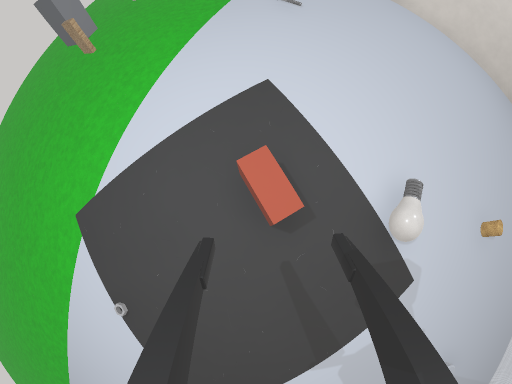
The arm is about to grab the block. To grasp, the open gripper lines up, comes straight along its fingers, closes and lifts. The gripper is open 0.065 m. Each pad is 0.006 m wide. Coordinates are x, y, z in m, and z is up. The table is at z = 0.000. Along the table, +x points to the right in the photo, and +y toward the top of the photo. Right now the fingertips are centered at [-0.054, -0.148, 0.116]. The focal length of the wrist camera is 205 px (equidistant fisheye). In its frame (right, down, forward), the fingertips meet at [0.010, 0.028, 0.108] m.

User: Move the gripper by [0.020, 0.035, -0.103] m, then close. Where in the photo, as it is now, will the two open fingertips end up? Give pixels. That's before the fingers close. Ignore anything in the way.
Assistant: [253, 205] and [313, 204]

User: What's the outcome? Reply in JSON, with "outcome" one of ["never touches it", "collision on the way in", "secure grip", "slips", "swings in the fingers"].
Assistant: {"outcome": "secure grip"}

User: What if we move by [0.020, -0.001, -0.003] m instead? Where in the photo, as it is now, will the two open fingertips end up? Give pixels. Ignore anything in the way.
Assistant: [250, 246] and [359, 239]

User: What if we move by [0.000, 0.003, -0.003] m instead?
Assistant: [216, 237] and [329, 234]

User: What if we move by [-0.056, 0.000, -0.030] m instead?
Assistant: [150, 237] and [235, 239]

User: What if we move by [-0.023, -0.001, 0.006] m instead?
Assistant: [172, 244] and [295, 244]
